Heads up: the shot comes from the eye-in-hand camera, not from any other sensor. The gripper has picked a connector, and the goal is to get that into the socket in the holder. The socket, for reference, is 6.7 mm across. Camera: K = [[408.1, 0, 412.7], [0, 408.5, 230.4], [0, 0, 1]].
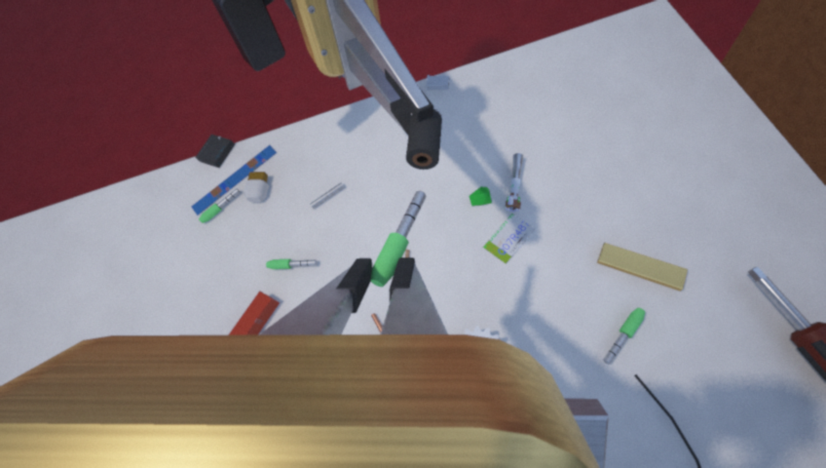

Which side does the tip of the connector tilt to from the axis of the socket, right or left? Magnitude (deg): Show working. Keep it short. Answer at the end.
Tip at (421, 193)
50 mm back along its center line: (382, 272)
If it were straight, that would be at (413, 279)
The difference has a component of 31.5 px left
At about 2.08 px/mm, that's 31.5 / 2.08 = 15.1 mm
Its back end leans asin(15.1 / 50) = 18° that way, so its tip points right
=> right, 18°
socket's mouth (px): (422, 159)
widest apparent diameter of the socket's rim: 12 px
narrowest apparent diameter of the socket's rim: 8 px
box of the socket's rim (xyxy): [416, 155, 428, 163]
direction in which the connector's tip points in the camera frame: [0.39, -0.80, 0.45]
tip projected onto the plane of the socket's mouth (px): (424, 159)
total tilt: 18°
